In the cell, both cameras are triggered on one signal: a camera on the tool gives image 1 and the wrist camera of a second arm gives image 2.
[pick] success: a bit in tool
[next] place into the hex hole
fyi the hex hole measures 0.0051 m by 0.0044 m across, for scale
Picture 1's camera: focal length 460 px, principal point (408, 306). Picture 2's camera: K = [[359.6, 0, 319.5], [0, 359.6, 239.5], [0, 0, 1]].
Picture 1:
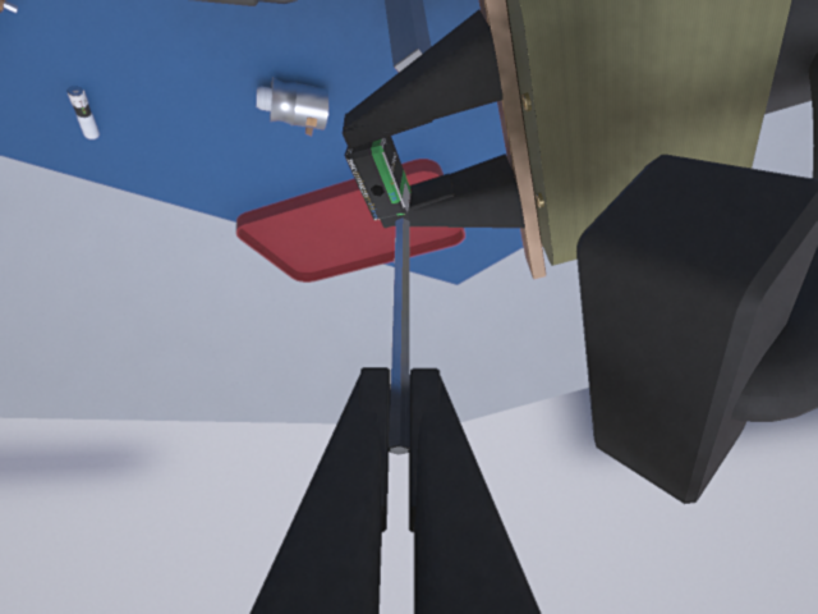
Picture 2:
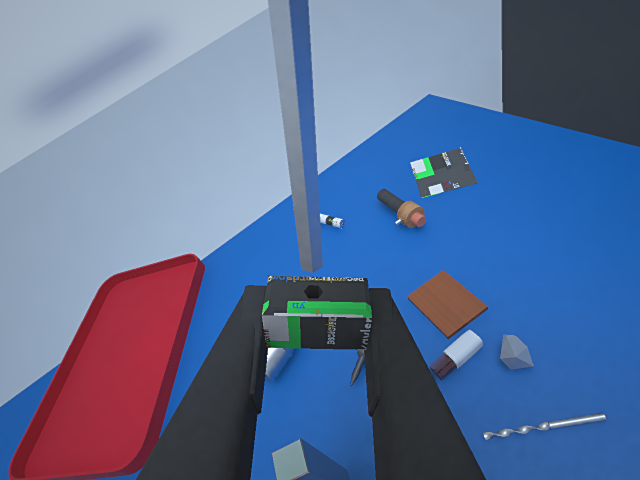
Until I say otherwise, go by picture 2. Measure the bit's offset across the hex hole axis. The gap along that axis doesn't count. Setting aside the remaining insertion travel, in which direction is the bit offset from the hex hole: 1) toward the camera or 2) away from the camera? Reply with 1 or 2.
1
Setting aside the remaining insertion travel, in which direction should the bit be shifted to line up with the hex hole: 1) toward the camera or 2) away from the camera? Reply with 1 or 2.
2
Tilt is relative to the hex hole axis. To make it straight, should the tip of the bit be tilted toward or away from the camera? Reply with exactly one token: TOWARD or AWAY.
TOWARD
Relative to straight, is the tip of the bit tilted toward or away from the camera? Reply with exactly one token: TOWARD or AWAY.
AWAY
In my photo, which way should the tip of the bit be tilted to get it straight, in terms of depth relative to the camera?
Toward the camera
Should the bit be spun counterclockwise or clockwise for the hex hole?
Counterclockwise
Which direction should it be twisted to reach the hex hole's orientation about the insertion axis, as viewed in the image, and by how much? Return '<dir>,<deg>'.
counterclockwise,21.7
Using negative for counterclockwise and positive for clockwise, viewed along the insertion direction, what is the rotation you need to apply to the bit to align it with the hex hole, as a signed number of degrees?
-21.7°
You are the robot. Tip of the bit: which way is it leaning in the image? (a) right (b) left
a
